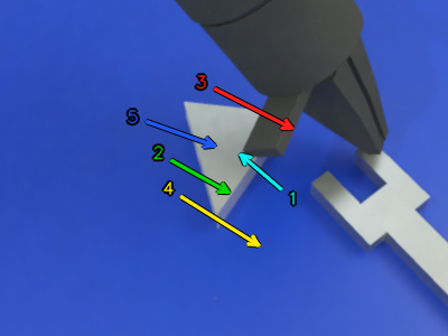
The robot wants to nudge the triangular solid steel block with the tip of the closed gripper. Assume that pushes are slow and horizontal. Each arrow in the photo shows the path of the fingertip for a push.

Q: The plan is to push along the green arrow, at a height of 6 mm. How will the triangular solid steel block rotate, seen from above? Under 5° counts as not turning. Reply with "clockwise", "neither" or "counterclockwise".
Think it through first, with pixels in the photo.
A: The push goes from (171, 160) to (228, 192).
In the photo, it goes mostly right.
The center of mass is at (230, 149).
The push's line passes below the center of mass.
Pushing right, below the center of mass, turns it counterclockwise.
Answer: counterclockwise
